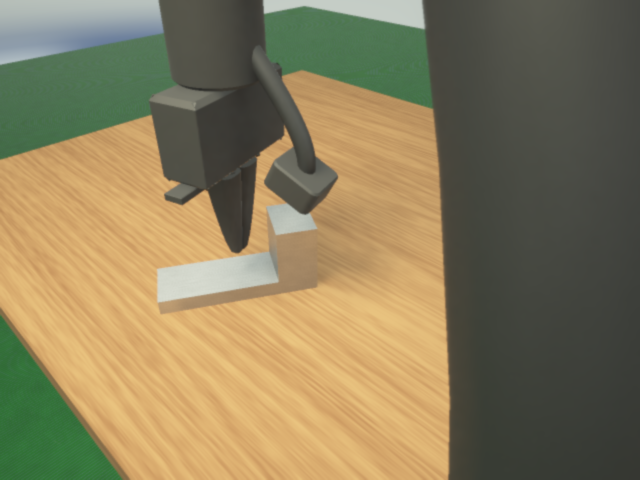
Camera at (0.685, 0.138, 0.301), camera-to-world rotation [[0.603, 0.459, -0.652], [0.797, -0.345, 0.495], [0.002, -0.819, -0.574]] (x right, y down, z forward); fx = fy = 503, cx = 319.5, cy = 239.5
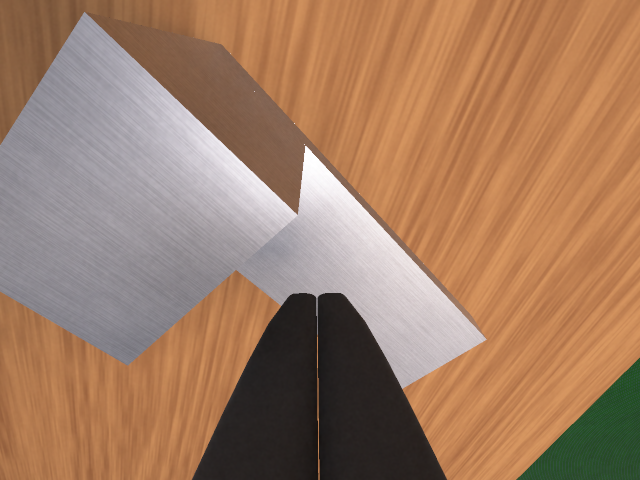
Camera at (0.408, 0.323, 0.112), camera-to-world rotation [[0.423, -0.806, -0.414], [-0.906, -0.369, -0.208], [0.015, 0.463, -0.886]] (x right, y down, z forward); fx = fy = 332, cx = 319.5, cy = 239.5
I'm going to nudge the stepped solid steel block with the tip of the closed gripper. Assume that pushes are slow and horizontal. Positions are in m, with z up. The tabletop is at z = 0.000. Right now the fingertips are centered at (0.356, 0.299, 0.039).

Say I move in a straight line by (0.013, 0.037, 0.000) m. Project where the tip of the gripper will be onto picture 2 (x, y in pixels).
(199, 211)

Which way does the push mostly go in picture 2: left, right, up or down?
left

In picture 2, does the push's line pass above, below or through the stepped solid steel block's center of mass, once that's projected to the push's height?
Through it

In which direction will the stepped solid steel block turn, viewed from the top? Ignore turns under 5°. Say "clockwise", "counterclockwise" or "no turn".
no turn

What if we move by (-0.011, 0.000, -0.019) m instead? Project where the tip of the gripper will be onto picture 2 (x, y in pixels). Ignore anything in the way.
(302, 293)

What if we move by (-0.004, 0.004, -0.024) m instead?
(301, 264)

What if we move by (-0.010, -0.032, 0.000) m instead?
(399, 361)

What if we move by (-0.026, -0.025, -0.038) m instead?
(343, 311)
